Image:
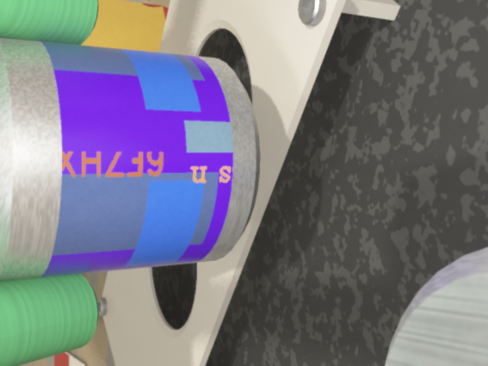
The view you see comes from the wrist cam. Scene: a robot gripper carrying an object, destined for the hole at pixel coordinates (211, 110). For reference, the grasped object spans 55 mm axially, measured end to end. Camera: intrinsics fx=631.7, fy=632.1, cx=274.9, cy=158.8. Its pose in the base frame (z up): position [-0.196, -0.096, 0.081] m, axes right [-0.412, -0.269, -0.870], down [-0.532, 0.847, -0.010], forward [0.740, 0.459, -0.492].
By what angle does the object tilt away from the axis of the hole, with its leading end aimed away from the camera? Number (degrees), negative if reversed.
3
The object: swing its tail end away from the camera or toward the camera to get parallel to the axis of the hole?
away
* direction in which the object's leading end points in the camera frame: [0.85, 0.00, 0.53]
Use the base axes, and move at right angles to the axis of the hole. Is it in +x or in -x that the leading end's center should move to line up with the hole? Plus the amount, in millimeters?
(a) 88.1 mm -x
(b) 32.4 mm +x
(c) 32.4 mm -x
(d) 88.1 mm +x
b
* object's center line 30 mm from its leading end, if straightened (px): (56, 157)
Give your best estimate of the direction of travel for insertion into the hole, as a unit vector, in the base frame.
[0.00, 0.00, -1.00]
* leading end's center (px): (214, 159)
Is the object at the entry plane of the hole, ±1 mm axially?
no
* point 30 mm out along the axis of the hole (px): (89, 104)
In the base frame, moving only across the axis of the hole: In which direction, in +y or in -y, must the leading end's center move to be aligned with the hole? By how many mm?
+y, 5.9 mm
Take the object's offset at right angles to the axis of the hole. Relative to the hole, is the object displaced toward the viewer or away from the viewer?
Toward the viewer
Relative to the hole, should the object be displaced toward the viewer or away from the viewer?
Away from the viewer
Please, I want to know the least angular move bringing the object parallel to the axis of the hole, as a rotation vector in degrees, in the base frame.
[-1, 2, 0]
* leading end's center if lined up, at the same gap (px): (163, 108)
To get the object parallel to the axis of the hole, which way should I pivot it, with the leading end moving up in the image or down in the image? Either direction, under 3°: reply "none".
none
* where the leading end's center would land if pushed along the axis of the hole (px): (270, 159)
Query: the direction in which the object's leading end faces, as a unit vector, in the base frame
[0.04, 0.01, -1.00]
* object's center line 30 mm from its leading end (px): (58, 159)
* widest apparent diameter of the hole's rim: 165 px
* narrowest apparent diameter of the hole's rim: 66 px
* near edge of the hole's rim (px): (248, 109)
